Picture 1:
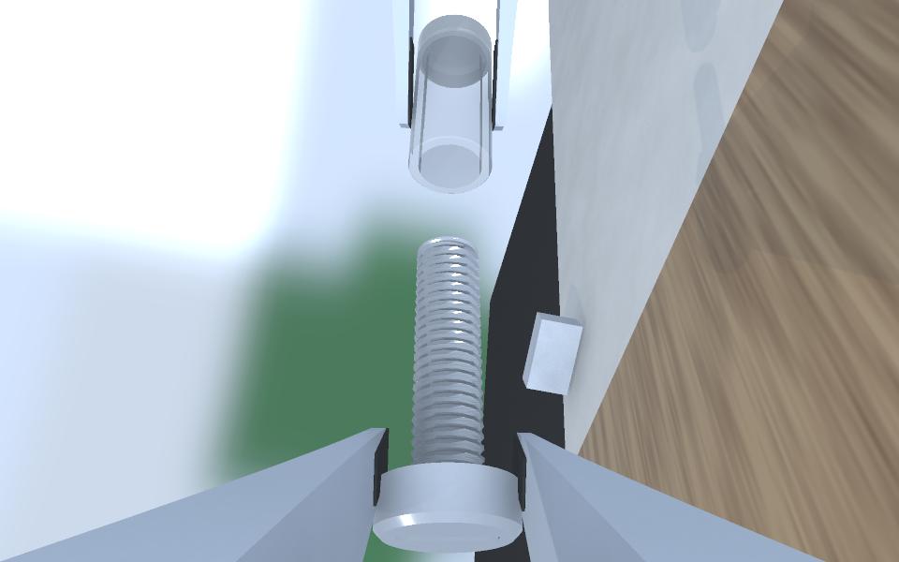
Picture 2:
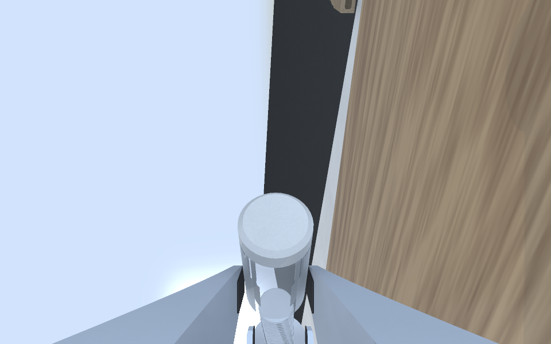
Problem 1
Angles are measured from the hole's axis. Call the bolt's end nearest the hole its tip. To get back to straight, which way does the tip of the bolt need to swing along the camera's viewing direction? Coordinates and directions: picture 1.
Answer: Away from the camera
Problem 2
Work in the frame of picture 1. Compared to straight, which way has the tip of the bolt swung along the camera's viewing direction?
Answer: Toward the camera
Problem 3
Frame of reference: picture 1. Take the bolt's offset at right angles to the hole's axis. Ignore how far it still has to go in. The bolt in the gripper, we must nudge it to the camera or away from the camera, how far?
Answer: To the camera, 4.1 mm.
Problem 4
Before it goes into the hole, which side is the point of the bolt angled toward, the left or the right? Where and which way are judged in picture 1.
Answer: It's angled toward the left.
